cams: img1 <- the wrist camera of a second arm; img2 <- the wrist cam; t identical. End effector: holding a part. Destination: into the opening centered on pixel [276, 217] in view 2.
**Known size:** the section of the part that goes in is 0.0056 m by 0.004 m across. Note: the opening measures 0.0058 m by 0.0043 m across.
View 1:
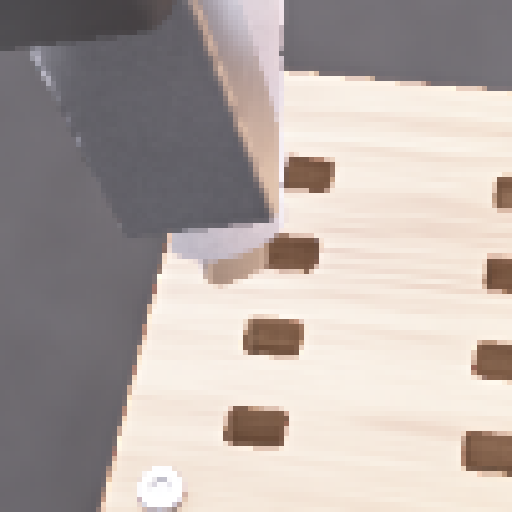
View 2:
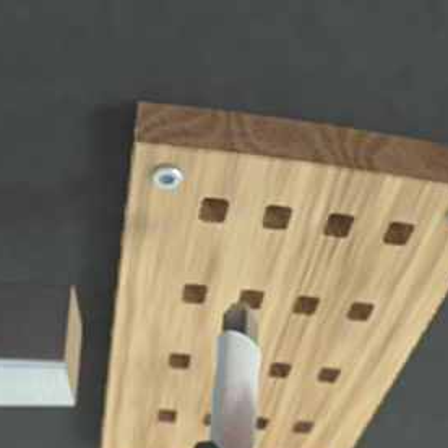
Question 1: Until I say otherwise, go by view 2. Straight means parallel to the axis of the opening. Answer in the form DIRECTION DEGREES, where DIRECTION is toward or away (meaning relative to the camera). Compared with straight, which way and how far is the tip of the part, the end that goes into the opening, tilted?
toward 2.9

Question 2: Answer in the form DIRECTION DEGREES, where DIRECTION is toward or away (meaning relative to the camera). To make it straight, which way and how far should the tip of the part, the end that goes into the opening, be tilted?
away 2.9
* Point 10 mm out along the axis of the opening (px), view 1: (266, 279)
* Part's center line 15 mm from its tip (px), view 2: (235, 399)

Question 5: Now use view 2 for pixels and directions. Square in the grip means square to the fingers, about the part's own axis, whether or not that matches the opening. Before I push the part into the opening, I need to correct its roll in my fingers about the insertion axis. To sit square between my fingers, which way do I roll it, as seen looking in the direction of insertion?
Clockwise
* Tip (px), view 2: (241, 308)
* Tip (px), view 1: (231, 270)
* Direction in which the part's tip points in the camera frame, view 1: [-0.03, 0.49, 0.87]

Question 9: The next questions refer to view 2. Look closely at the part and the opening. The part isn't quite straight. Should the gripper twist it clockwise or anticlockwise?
clockwise

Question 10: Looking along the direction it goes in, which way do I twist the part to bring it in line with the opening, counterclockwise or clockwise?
Twist it 30.0° clockwise.
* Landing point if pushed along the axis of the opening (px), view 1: (249, 387)
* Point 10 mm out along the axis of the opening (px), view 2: (278, 266)
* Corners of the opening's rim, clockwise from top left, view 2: (266, 204), (293, 207), (285, 231), (259, 228)
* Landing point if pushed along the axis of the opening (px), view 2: (241, 208)

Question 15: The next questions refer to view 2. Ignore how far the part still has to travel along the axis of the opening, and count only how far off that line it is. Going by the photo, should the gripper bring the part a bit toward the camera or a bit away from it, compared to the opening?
A bit away from the camera, 2.5 mm.

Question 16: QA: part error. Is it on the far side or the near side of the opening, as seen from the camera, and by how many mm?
Near side, 2.5 mm

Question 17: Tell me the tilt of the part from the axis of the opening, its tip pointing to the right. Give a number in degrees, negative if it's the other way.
3.8
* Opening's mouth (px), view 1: (273, 337)

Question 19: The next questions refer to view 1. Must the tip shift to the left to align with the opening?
No

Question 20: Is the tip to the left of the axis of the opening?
Yes
